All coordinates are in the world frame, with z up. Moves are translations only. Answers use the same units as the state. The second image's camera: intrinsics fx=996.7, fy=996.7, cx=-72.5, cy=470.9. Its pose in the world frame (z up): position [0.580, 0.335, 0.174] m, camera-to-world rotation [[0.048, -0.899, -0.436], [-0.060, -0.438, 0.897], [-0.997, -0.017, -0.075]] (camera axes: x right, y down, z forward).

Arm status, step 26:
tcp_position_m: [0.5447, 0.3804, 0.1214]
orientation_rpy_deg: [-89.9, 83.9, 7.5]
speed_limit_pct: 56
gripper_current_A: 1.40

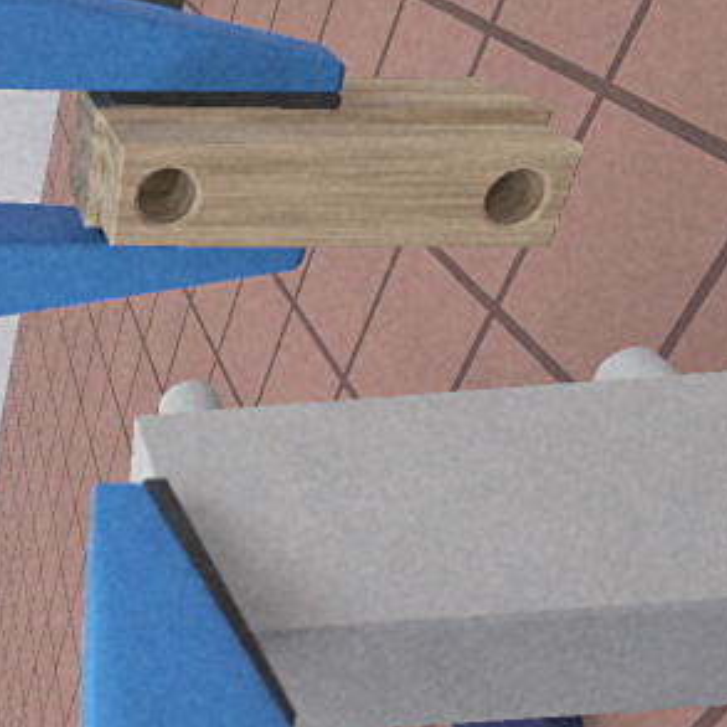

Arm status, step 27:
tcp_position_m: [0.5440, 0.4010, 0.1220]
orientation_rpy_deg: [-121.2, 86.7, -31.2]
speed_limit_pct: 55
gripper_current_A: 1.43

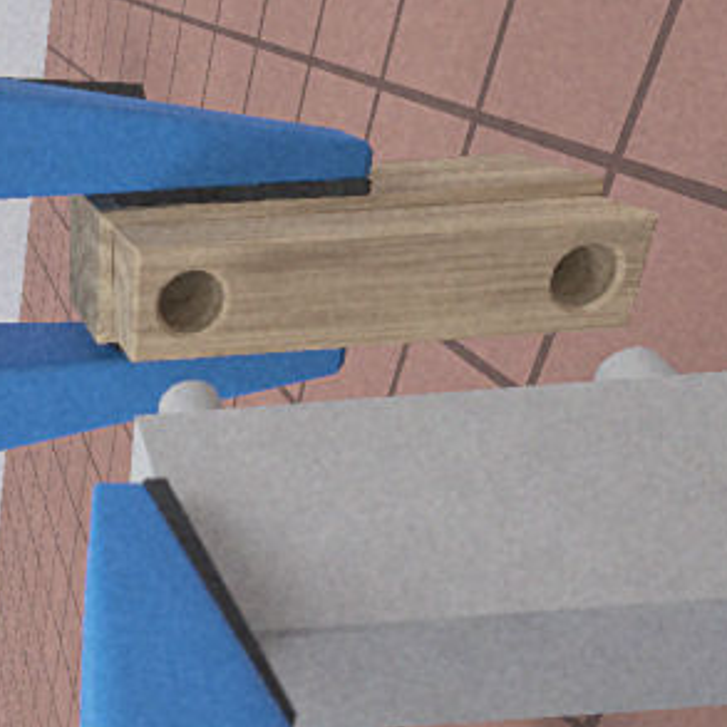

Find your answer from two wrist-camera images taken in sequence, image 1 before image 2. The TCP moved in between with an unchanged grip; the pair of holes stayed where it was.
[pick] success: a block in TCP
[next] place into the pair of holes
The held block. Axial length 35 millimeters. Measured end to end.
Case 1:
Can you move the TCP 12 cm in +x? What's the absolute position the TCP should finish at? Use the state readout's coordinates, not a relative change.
[0.6640, 0.4010, 0.1220]
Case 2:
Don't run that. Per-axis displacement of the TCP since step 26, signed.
[-0.0007, 0.0206, 0.0006]
